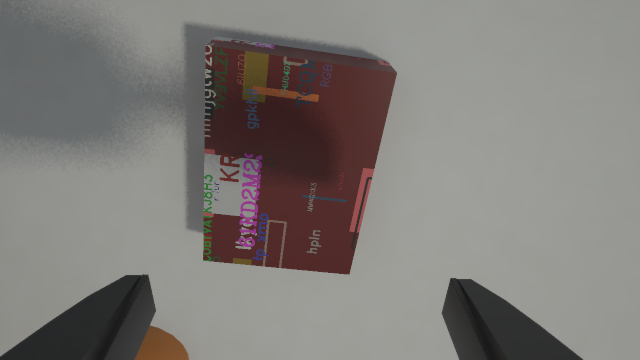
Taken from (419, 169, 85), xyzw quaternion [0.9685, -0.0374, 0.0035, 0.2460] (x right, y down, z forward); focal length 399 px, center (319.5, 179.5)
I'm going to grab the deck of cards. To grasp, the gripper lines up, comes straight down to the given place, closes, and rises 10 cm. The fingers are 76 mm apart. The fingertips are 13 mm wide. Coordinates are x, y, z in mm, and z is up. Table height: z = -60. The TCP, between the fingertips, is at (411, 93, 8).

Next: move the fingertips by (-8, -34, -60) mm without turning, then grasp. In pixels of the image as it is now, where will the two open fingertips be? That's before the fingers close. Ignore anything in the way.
(203, 250) and (379, 252)

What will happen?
It's held firmly, and lifts cleanly.

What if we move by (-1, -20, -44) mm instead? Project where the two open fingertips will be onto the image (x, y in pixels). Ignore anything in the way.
(204, 247) and (404, 250)

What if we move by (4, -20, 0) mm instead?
(184, 344) and (452, 345)

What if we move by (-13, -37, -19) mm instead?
(165, 333) and (384, 334)

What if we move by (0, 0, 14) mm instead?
(131, 337) and (463, 339)
